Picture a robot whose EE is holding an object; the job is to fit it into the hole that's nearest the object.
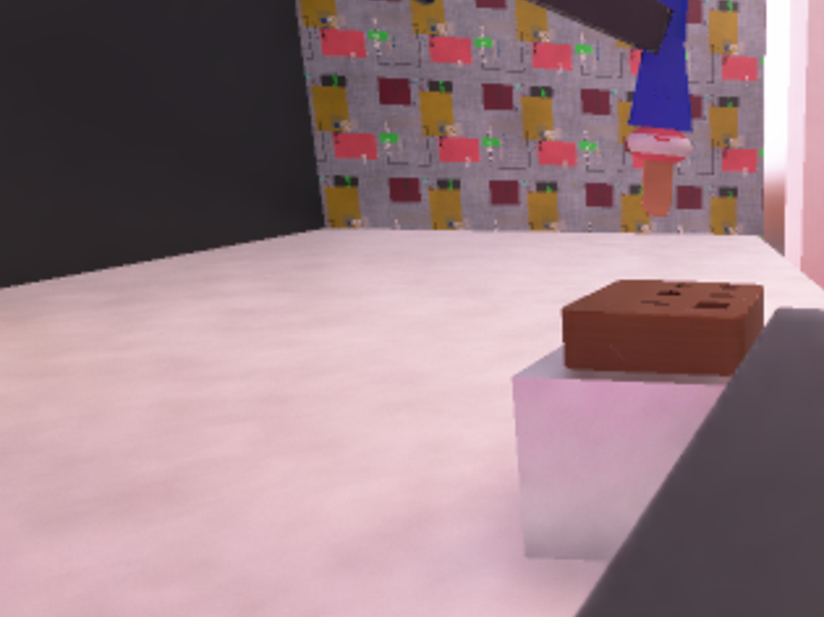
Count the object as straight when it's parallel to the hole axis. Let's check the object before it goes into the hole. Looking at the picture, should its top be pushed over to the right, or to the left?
Left
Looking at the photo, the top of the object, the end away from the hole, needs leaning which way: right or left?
left
